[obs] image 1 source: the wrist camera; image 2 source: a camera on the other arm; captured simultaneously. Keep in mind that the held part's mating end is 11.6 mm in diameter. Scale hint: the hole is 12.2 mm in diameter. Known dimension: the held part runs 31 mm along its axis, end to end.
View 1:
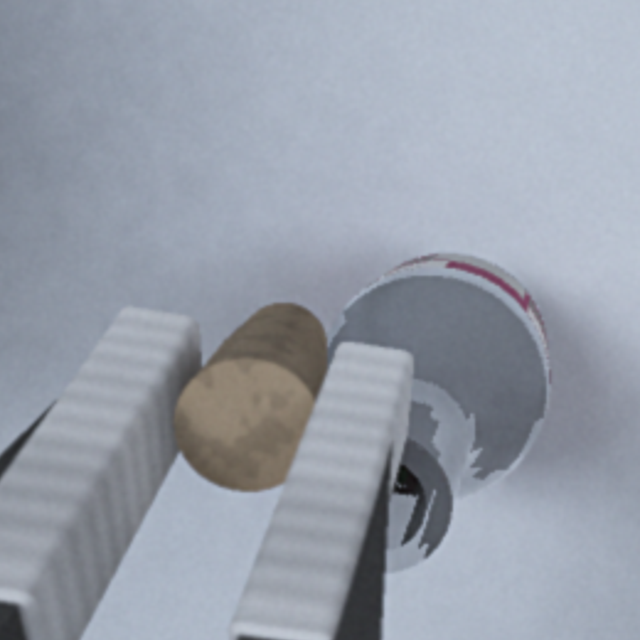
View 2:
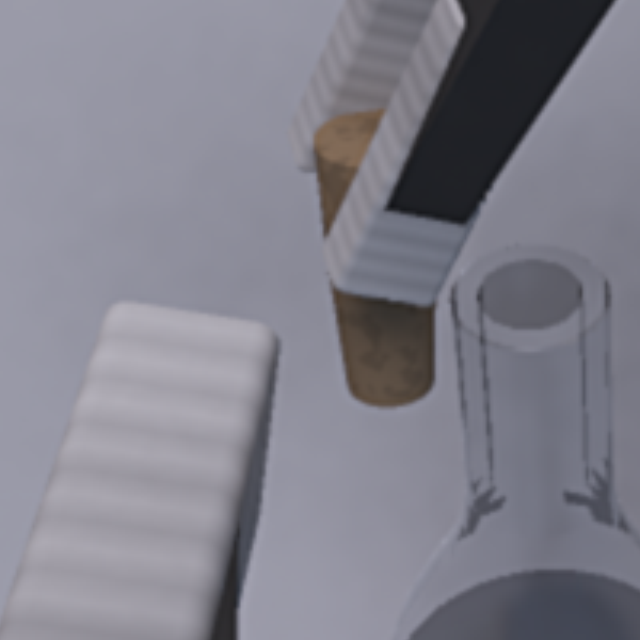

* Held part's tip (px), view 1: [284, 342]
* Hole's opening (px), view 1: [376, 504]
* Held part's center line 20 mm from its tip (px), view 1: [263, 391]
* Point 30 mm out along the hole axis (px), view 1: [327, 609]
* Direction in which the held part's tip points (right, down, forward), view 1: [-0.17, -0.25, 0.95]
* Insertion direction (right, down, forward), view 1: [-0.04, -0.18, 0.98]
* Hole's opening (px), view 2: [530, 294]
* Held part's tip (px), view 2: [390, 381]
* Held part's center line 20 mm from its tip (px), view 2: [379, 226]
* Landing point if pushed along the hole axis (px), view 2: [393, 402]
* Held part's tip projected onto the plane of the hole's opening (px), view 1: [291, 338]
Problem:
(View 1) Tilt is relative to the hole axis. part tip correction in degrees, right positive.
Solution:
8
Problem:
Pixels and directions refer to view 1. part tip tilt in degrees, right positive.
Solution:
-8
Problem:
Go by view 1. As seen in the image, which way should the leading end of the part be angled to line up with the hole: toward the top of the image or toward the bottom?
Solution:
bottom
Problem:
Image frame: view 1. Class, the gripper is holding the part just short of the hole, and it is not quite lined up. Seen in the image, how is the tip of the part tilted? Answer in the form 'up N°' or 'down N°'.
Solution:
up 4°
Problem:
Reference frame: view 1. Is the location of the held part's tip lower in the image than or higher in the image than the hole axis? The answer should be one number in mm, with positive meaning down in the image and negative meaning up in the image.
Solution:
-20.9
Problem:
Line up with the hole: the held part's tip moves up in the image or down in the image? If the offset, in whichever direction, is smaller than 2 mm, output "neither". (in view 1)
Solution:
Down
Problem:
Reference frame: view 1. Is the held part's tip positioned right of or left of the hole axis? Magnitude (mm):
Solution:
9.4 mm left
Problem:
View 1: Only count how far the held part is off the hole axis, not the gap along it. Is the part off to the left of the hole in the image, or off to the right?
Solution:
It's off to the left.
